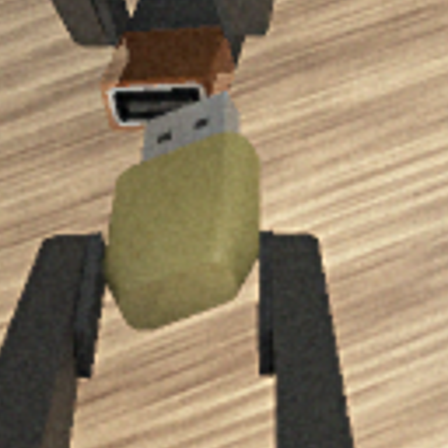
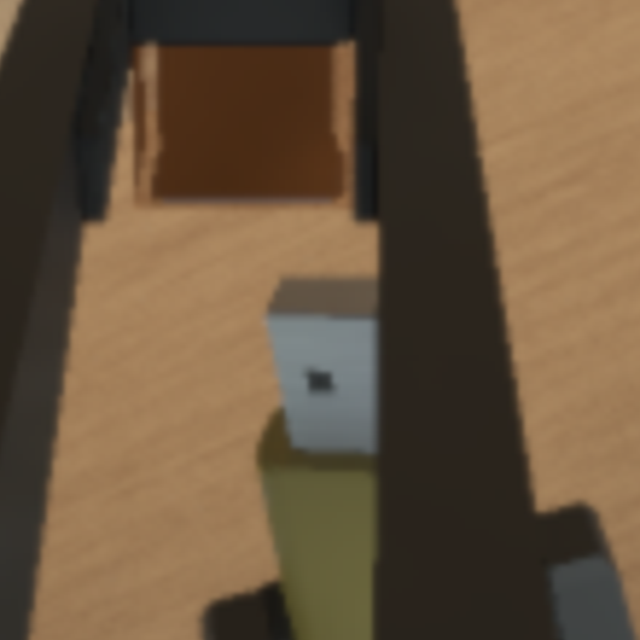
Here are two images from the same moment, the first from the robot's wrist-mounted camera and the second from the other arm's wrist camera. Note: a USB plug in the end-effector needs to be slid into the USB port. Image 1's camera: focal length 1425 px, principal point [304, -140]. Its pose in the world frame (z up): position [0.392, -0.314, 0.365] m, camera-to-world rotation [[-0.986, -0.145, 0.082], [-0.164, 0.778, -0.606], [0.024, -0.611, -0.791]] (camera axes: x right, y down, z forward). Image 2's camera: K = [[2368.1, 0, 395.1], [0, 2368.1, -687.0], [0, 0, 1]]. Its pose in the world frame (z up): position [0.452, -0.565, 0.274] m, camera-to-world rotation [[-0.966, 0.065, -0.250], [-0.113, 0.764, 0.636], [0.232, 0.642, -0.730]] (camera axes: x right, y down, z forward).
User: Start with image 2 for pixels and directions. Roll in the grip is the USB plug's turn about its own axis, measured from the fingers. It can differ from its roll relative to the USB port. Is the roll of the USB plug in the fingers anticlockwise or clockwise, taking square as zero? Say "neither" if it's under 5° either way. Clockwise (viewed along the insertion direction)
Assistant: Anticlockwise

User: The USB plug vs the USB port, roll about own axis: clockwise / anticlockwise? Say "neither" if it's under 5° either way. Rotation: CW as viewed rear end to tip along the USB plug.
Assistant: Anticlockwise

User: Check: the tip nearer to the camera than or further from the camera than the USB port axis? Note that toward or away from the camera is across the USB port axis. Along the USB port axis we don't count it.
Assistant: Nearer

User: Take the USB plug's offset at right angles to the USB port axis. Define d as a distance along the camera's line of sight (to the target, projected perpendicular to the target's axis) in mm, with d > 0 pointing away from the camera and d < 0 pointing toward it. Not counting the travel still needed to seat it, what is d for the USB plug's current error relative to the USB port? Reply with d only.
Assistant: -3.3
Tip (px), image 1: [193, 118]
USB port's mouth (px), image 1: [158, 104]
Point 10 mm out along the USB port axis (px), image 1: [141, 148]
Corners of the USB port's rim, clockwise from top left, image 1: [111, 91], [198, 86], [205, 116], [119, 121]
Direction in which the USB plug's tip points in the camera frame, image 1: [-0.02, -0.41, 0.91]
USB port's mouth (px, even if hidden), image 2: [249, 174]
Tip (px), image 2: [349, 295]
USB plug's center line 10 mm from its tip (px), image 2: [372, 410]
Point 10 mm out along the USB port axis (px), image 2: [251, 292]
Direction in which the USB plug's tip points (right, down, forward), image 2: [-0.16, -0.95, -0.25]
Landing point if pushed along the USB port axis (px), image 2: [349, 199]
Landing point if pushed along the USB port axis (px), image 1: [205, 83]

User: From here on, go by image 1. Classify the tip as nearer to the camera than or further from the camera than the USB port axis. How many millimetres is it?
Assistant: 6.1 mm nearer

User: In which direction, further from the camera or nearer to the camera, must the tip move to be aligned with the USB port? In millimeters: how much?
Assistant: 6.1 mm further
